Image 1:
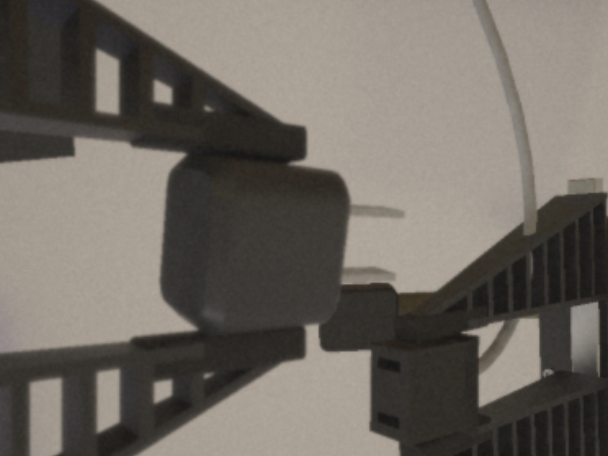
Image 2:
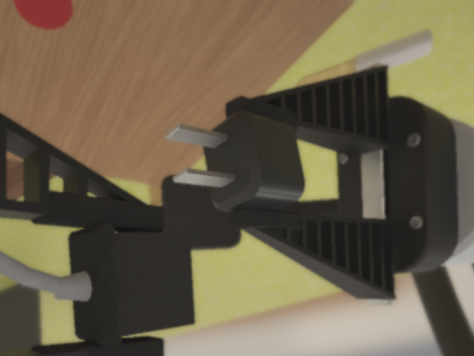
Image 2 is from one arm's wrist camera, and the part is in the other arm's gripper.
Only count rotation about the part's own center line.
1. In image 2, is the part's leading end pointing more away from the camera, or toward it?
toward
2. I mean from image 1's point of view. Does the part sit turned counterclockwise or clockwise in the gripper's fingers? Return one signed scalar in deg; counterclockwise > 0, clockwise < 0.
-11
